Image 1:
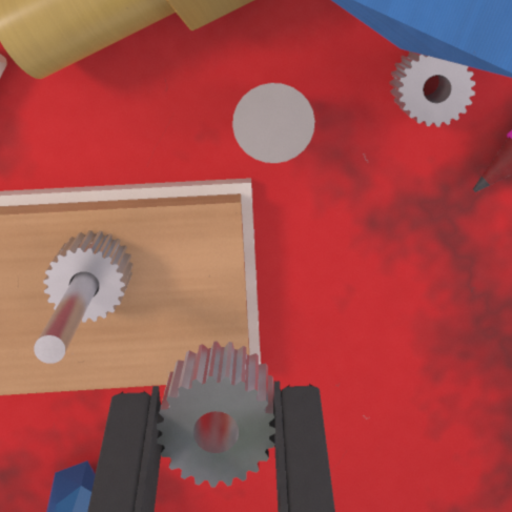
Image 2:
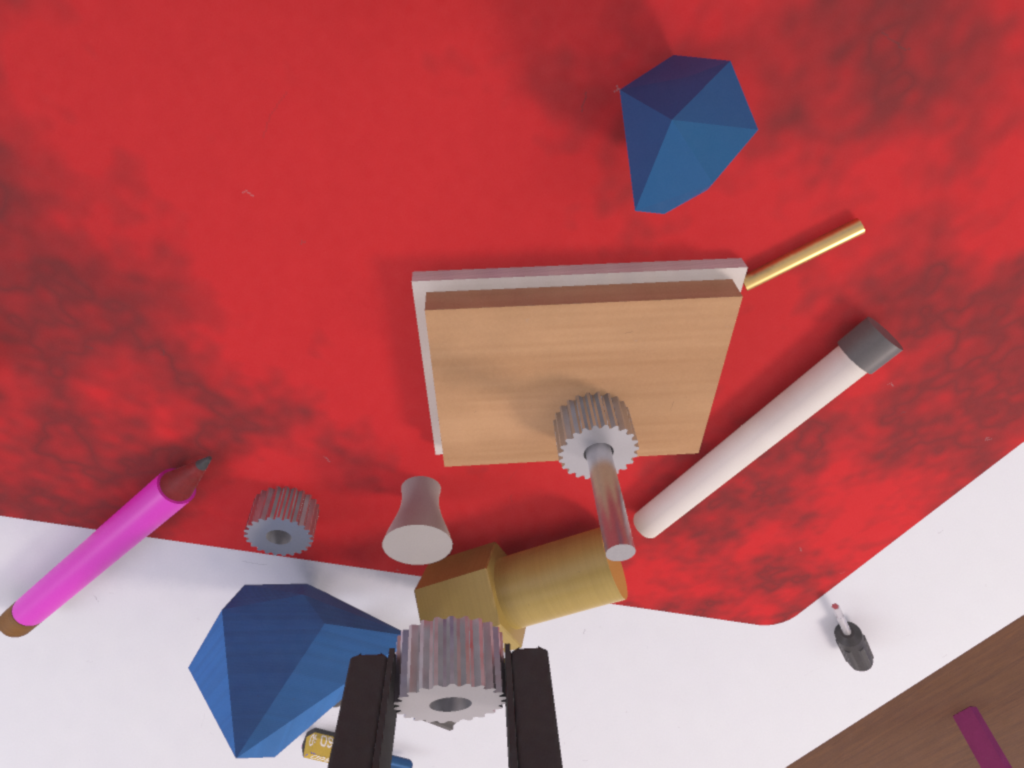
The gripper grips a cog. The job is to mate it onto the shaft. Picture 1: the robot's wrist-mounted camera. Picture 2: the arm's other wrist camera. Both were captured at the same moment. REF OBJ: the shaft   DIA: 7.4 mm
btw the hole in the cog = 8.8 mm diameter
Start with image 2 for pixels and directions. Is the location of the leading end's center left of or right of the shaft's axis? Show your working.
Leading end at (450, 639), shaft at (620, 552)
Gap along the axis ≈ 19.6 mm
Pushed straight on, it lands at (451, 561)
Its miss has a component of 169.3 px left
Scale that way ≈ 4.07 px/mm
Offset = 169.3 / 4.07 = 41.6 mm
Answer: left

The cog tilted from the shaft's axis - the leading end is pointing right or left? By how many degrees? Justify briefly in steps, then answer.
Leading end at (450, 639)
10 mm back along its center line: (450, 686)
If it were straight, that would be at (449, 685)
The difference has a component of 0.5 px right
At about 4.78 px/mm, that's 0.5 / 4.78 = 0.1 mm
Its back end leans asin(0.1 / 10) = 1° that way, so its leading end points left
Answer: left, 1 degree

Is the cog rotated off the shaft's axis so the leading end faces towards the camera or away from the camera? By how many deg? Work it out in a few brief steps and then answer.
If it were straight, the cog would be seen about 64° from end-on
It's seen about 67° from end-on
Its back end leans 67 - 64 = 3° away from the camera, so its leading end points towards the camera
Answer: towards, 3 degrees

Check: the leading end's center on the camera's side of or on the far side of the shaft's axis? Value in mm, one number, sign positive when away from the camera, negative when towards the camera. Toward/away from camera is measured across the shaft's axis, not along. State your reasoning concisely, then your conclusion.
Image 2: leading end at (450, 639), shaft at (620, 552)
Image 1: leading end at (220, 392), shaft at (49, 349)
Let g be the gap along the axis, d the offset away from image 2's camera, and s the offset to the right in image 2
s ≈ -41.6 mm
In image 2 it looks 11.4 mm out along the axis: 0.85 g + 0.52 d + 0.08 s = 11.4
In image 1 it looks -6.1 mm out along the axis: 0.57 g - 0.67 d + 0.48 s = -6.1
Solving: g = 19.7 mm, d = -3.9 mm
Answer: -3.9
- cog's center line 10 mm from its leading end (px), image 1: (217, 421)
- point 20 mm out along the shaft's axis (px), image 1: (20, 402)
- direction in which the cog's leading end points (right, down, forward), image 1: [-0.03, -0.14, 0.99]
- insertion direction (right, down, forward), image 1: [-0.05, -0.20, 0.98]
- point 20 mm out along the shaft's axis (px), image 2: (637, 630)
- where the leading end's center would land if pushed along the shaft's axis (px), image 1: (224, 341)

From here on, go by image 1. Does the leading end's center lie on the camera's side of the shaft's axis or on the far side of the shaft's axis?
camera's side

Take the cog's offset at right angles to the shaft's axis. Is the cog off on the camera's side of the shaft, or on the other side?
the camera's side
